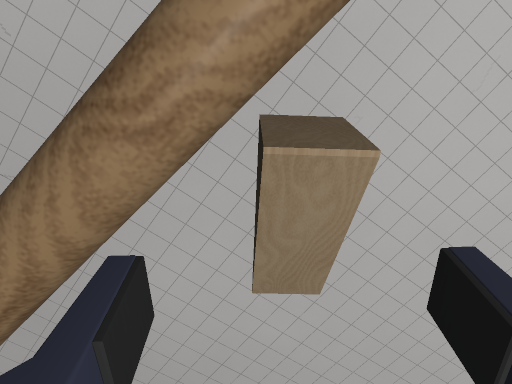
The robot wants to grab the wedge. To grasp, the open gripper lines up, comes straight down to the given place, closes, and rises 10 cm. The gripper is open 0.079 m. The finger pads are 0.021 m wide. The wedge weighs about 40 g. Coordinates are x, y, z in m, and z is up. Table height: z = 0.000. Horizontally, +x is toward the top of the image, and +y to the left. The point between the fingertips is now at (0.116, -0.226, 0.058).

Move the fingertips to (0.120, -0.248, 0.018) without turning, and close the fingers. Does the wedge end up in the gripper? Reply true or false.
true

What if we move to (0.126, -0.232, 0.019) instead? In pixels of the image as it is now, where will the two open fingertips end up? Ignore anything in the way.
(190, 195) and (404, 190)
